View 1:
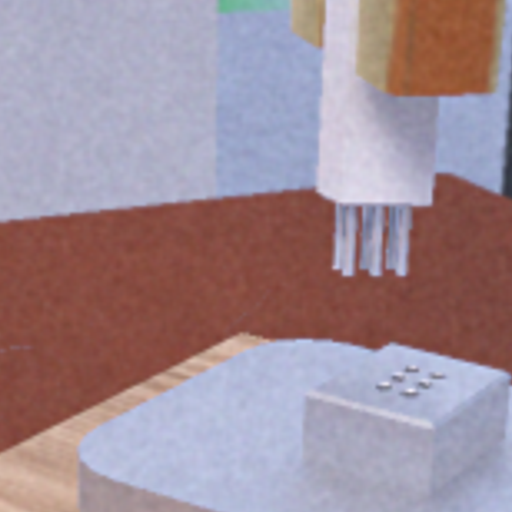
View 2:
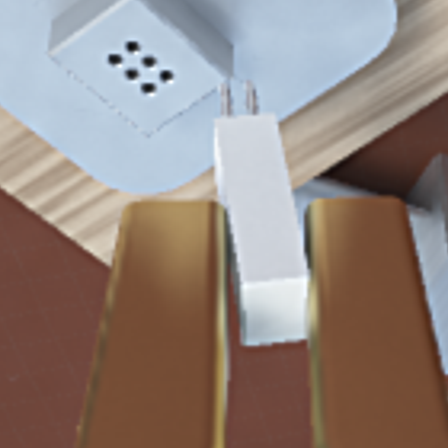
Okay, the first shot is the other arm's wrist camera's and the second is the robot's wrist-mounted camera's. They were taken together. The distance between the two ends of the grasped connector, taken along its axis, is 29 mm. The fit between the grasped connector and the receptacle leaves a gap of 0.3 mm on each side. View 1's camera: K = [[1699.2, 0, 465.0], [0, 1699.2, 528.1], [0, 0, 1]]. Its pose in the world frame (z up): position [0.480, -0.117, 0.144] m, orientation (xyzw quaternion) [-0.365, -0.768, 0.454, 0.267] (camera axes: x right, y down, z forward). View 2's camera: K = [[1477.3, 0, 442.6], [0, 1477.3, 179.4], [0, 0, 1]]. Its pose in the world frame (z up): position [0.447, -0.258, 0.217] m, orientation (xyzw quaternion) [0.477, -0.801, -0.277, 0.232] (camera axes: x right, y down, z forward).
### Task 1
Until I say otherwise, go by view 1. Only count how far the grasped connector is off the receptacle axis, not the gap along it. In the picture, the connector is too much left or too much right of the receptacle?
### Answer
Too much left
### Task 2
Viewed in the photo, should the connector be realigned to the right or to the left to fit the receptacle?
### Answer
Right
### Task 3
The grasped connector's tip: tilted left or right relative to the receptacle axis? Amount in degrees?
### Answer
0 degrees
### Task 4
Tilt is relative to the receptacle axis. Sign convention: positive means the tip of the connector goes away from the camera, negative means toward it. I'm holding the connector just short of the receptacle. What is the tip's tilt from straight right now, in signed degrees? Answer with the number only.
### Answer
-7
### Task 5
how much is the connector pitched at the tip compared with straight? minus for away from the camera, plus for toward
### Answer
+7°
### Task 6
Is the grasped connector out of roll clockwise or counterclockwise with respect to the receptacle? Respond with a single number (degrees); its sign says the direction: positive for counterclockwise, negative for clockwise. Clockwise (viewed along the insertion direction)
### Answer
-40
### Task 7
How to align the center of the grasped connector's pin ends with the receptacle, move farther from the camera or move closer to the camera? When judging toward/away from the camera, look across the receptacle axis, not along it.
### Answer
closer
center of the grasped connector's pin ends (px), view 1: (369, 271)
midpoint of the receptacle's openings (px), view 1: (410, 381)
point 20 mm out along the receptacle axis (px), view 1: (426, 154)
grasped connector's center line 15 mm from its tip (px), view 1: (379, 101)
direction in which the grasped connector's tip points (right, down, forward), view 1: [-0.08, 0.94, 0.33]
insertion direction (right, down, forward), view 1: [-0.08, 0.89, 0.45]
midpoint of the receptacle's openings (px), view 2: (141, 68)
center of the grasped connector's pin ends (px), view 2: (237, 103)
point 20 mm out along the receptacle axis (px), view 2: (131, 194)
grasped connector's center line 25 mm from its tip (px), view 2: (270, 282)
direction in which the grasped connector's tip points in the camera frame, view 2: [-0.22, -0.69, 0.69]
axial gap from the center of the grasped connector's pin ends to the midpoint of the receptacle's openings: 7 mm
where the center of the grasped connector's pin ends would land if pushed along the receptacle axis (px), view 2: (236, 64)
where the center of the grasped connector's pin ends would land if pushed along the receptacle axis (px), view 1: (366, 341)
